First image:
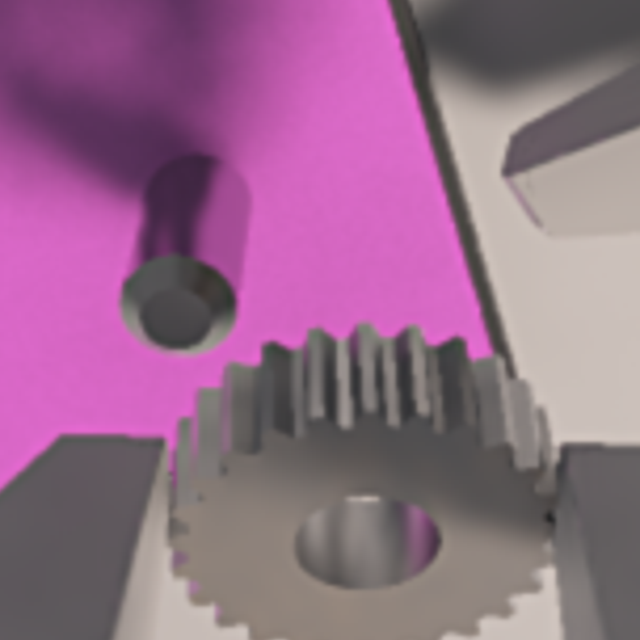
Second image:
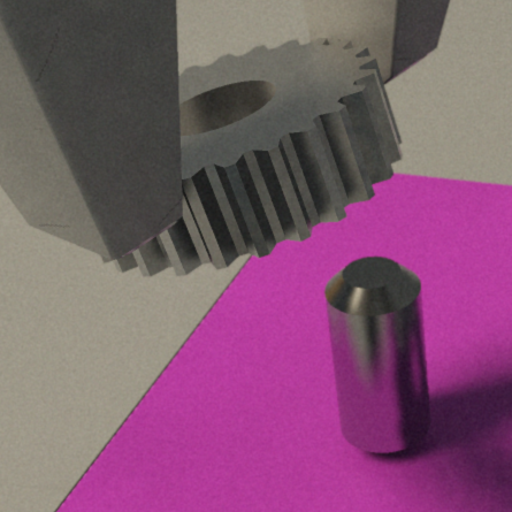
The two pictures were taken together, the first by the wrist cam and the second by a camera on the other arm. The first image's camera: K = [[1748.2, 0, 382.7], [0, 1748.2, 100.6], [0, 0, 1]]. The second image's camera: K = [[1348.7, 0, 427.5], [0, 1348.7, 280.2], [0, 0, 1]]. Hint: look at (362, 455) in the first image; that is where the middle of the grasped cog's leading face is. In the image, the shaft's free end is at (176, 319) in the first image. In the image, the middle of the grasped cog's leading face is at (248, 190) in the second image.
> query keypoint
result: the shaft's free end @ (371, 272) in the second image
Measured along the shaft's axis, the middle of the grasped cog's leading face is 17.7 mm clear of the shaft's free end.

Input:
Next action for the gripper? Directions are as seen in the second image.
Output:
Swing the grasped cog's rear end 12° right and 6° towards the camera, pivoting on its leading end. Move the grasped cog 11 mm right and 12 mm away from the camera. Then guide it straight on.

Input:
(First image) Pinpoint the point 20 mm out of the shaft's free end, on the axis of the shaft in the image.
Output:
(146, 468)

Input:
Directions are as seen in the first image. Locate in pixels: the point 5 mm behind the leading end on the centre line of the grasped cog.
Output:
(365, 509)

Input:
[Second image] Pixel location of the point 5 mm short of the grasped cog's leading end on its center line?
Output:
(229, 140)

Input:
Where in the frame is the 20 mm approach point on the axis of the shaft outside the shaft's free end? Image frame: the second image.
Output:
(355, 97)

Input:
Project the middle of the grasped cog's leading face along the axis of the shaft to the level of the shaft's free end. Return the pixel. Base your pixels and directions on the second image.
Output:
(272, 350)

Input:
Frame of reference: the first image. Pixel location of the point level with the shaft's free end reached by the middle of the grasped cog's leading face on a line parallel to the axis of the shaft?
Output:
(364, 325)
